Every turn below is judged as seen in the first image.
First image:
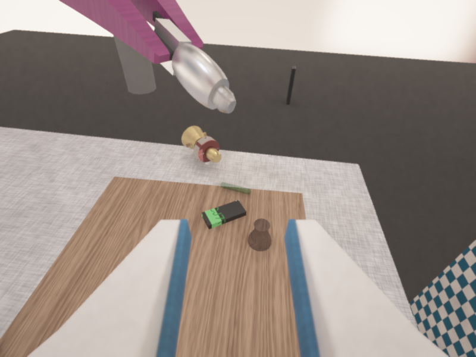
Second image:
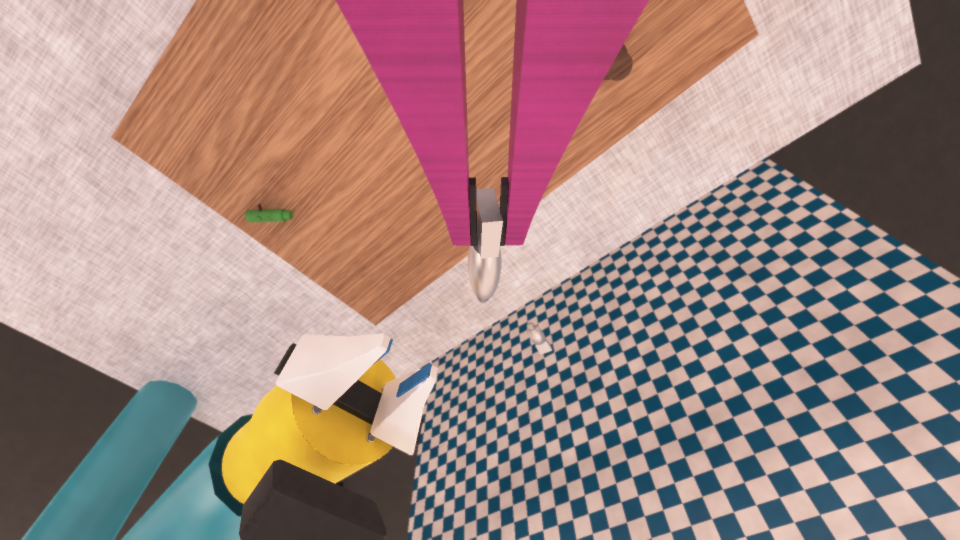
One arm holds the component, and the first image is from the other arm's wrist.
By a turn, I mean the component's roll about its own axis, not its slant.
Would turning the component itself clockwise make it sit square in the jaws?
No

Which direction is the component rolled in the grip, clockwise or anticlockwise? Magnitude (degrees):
Clockwise, 10°

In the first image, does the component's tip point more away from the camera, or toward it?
Toward
